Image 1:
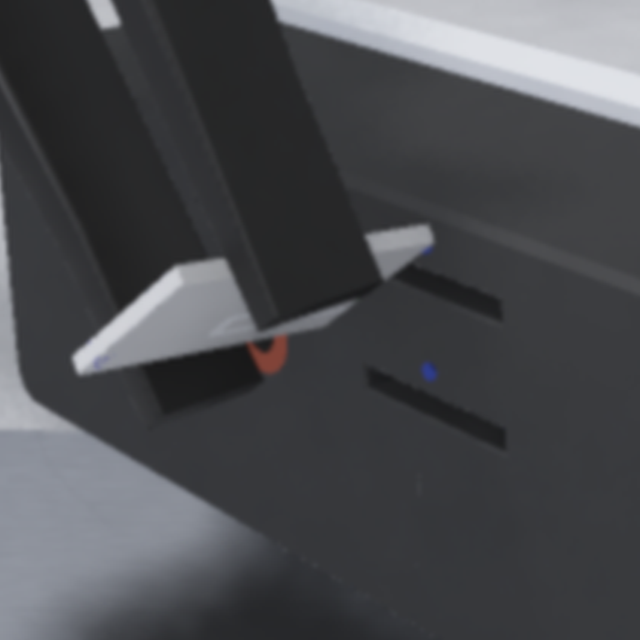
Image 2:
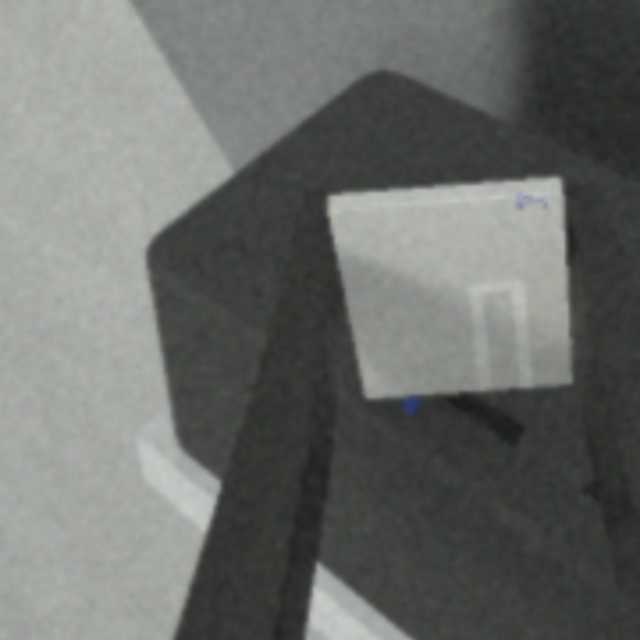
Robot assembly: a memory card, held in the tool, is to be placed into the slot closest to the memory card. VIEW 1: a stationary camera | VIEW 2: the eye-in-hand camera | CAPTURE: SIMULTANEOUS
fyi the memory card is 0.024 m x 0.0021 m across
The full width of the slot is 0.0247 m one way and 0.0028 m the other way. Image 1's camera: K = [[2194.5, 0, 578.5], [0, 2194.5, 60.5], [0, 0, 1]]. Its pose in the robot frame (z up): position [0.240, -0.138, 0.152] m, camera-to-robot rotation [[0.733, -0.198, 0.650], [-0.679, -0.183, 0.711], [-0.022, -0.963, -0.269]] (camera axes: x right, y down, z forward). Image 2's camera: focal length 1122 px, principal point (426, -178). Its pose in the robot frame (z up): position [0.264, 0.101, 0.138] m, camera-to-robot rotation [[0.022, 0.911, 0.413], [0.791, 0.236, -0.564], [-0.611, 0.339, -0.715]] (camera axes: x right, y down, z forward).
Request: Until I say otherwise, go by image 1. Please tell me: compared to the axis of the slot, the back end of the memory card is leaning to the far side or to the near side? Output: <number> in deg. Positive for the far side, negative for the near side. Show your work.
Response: If it were straight, the memory card would be seen about 56° from end-on
It's seen about 53° from end-on
Its back end leans 56 - 53 = 3° to the near side, so its leading end points to the far side
Answer: -3
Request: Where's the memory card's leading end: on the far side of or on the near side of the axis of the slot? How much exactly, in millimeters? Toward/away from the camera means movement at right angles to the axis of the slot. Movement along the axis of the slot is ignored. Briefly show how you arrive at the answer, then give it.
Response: Image 1: leading end at (375, 276), slot at (427, 282)
Image 2: leading end at (468, 383), slot at (434, 379)
Let g be the gap along the axis, d the offset away from image 1's camera, and s the offset downward in image 1
s ≈ -2.5 mm
In image 1 it looks 5.3 mm out along the axis: 0.82 g + 0.58 d = 5.3
In image 2 it looks 4.0 mm across the axis (right is positive): 0.98 d + 0.22 s = 4.0
Solving: g = 3.2 mm, d = 4.6 mm
Answer: 4.6 mm to the far side
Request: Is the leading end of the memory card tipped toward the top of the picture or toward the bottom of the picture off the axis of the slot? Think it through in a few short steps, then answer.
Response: Leading end at (375, 276)
30 mm back along its center line: (141, 319)
If it were straight, that would be at (142, 353)
The difference has a component of 32.5 px toward the top of the picture
At about 9.78 px/mm, that's 32.5 / 9.78 = 3.3 mm
Its back end leans asin(3.3 / 30) = 6° that way, so its leading end points toward the bottom of the picture
Answer: Down
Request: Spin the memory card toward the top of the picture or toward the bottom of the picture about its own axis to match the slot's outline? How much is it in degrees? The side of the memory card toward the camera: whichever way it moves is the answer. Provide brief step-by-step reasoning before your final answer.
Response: Across its leading end, its midline runs from (371, 268) to (378, 285)
Matched to the slot, that would run from (375, 267) to (374, 286)
So it's rolled about 38° toward the top of the picture
Answer: 38° down
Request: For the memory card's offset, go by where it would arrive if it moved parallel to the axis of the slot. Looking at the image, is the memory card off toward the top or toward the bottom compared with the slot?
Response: It's off toward the top of the image.
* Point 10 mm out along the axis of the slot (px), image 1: (354, 307)
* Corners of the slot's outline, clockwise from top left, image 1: (358, 243), (499, 300), (500, 324), (359, 266)
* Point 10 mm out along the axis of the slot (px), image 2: (432, 318)
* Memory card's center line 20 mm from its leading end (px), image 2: (454, 270)
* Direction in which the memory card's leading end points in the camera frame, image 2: [0.10, 0.86, 0.50]
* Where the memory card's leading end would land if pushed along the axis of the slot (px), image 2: (468, 403)
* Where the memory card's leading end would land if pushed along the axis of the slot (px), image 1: (397, 269)
